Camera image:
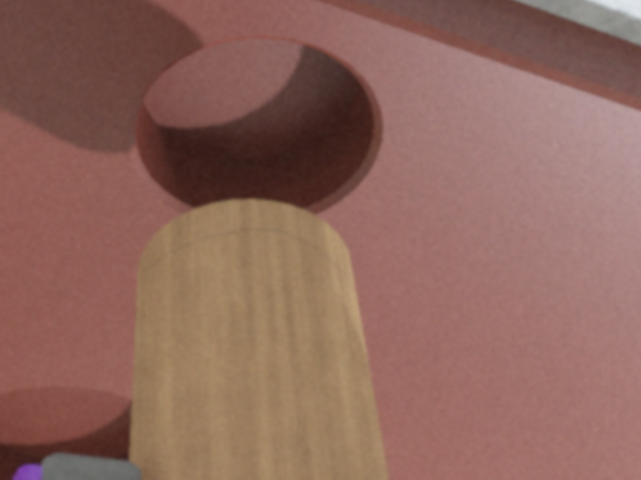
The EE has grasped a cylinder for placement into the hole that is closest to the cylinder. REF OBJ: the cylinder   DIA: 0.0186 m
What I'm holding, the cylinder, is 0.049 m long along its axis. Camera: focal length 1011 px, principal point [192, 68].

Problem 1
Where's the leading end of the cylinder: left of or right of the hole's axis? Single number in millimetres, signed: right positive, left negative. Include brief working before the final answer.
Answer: Tip at [243, 257], hole at [254, 139]
Gap along the axis ≈ 14.3 mm
Pushed straight in, it lands at [235, 149]
Its miss has a component of 19.7 px left
Scale that way ≈ 10.04 px/mm
Offset = 19.7 / 10.04 = 2.0 mm
Answer: -2.0
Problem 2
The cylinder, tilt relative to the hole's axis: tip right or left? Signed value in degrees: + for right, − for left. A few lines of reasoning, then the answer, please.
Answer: Tip at [243, 257]
20 mm back along its center line: [256, 465]
If it were straight, that would be at [256, 465]
The difference has a component of 0.1 px right
At about 13.68 px/mm, that's 0.1 / 13.68 = 0.0 mm
Its back end leans asin(0.0 / 20) = 0° that way
Answer: 0
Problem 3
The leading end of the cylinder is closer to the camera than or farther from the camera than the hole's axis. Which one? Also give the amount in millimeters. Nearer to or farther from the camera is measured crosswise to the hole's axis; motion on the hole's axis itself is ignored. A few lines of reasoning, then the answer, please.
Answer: Tip at [243, 257], hole at [254, 139]
Gap along the axis ≈ 14.3 mm
Pushed straight in, it lands at [235, 149]
Its miss has a component of 8.0 px farther from the camera
Scale that way ≈ 7.47 px/mm
Offset = 8.0 / 7.47 = 1.1 mm
Answer: farther, 1.1 mm
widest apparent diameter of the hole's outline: 240 px
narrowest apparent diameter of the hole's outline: 179 px
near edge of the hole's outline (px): [248, 43]
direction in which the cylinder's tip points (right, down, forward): [-0.01, -0.61, 0.79]
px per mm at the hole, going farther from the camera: 7.5
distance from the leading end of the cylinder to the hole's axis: 2.2 mm
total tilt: 0 degrees
